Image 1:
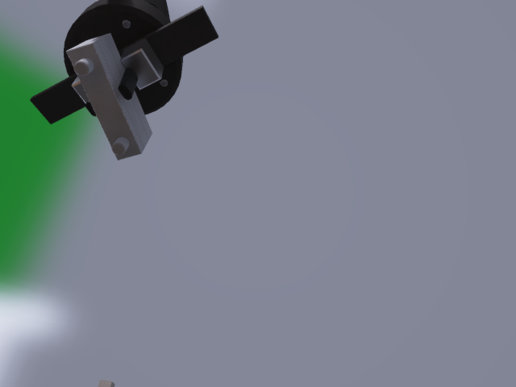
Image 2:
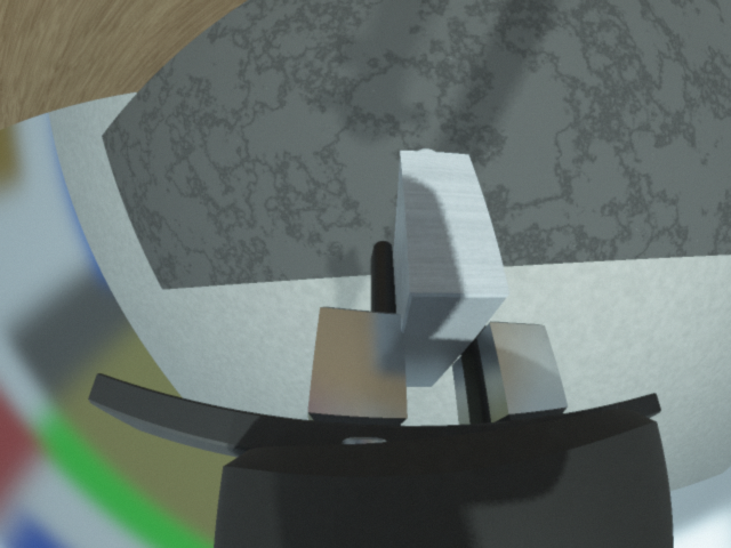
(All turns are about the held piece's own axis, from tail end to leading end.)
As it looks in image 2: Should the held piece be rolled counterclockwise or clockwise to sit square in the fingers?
Clockwise
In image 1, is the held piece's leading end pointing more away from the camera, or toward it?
Toward
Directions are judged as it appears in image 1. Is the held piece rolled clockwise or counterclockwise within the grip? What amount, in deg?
Clockwise, 10°
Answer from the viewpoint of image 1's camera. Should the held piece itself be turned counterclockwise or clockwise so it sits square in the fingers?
Counterclockwise
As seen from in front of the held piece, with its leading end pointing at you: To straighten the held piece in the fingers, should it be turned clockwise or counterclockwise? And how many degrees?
Counterclockwise, 10°
